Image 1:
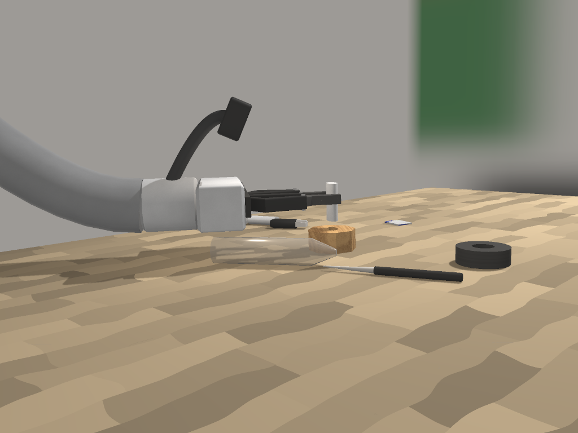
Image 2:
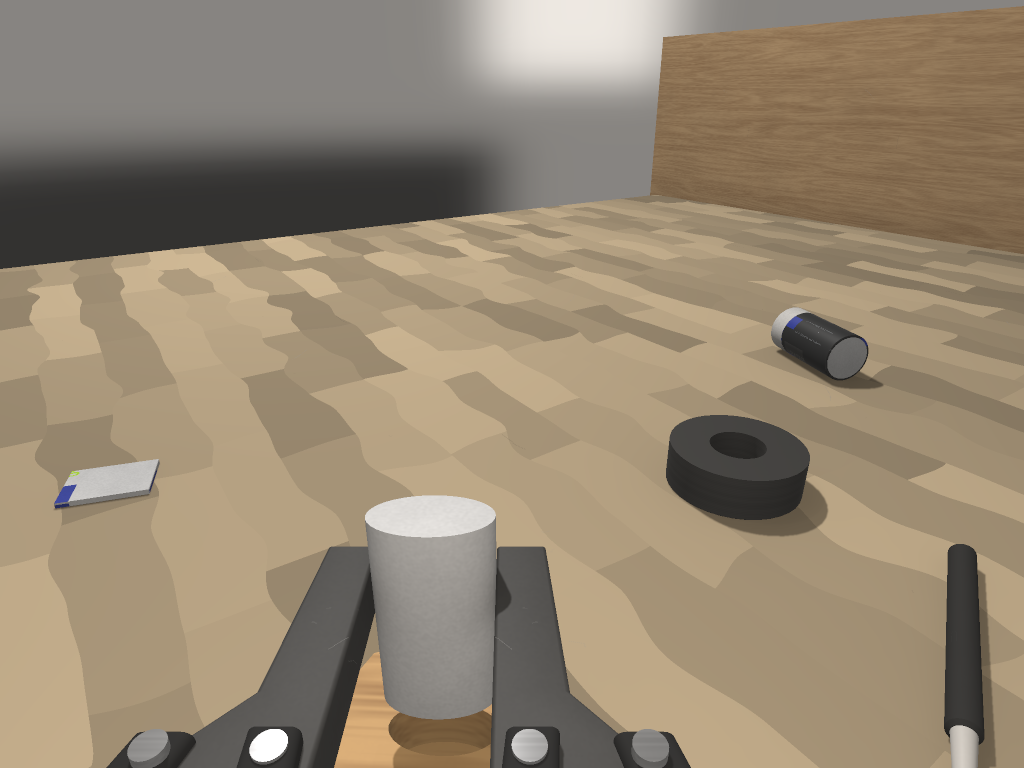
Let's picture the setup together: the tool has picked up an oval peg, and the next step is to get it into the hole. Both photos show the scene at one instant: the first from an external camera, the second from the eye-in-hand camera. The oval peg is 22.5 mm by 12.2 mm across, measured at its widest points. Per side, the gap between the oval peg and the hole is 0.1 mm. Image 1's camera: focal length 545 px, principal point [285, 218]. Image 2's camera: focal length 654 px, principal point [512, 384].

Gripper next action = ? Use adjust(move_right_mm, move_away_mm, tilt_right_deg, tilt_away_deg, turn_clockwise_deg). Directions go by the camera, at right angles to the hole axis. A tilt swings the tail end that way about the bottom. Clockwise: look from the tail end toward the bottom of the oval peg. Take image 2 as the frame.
adjust(0.0, -0.1, 0, 0, 3)
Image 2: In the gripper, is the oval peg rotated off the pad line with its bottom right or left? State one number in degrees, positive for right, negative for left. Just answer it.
0
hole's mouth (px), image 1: [332, 228]
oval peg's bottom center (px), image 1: [332, 220]
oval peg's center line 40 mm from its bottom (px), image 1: [331, 184]
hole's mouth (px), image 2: [443, 727]
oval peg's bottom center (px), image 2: [441, 692]
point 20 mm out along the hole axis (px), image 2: [439, 654]
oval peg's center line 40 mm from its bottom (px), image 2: [431, 525]
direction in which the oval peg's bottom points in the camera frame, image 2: [0.00, 0.91, 0.41]
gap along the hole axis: 10.0 mm
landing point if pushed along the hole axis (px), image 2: [443, 727]
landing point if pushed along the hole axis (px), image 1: [332, 228]
